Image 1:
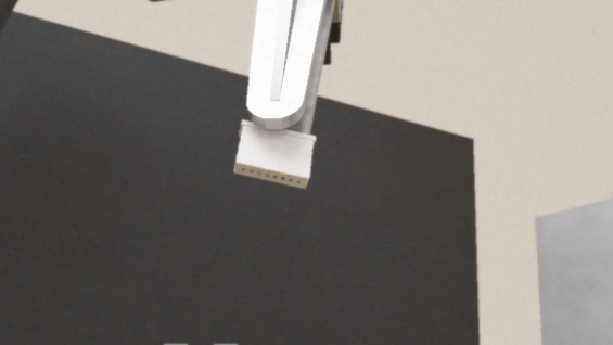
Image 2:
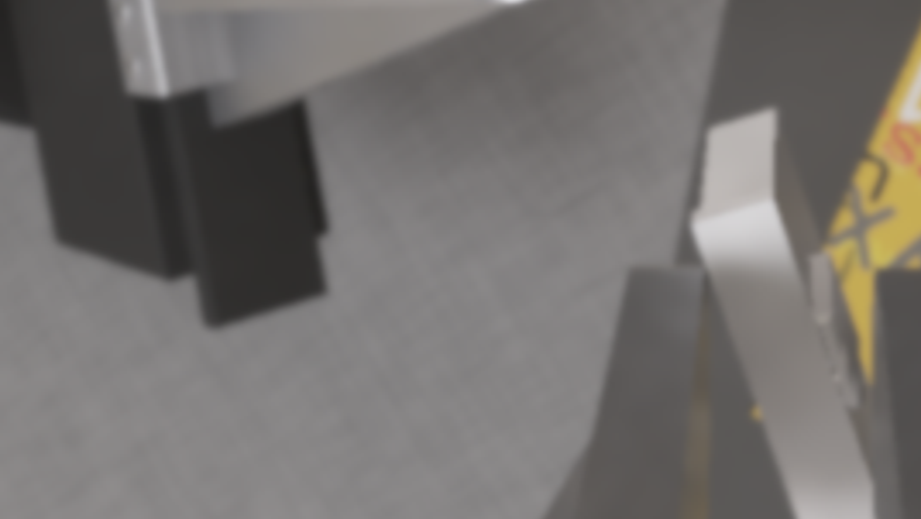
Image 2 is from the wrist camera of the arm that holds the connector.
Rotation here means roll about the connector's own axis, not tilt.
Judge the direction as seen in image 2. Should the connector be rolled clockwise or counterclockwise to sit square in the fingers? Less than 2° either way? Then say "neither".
clockwise

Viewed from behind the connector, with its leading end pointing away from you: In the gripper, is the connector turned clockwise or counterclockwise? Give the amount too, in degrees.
18° counterclockwise
